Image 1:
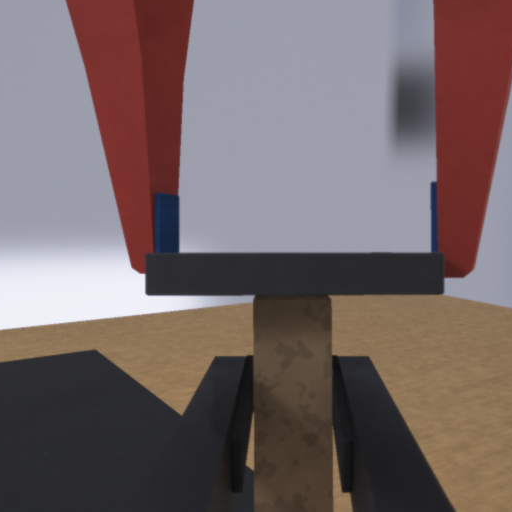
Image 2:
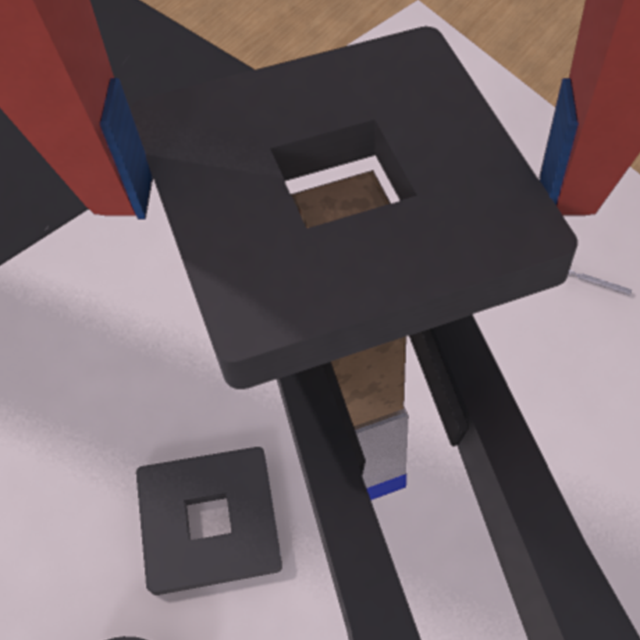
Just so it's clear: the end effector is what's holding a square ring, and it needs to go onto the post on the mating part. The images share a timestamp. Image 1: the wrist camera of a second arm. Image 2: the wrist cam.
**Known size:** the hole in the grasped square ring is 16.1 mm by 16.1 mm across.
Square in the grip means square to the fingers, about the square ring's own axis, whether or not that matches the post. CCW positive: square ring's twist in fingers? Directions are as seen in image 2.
+21.6°
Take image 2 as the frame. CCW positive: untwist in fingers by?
-21.6°
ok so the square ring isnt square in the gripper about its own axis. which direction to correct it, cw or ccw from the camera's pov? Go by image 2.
cw
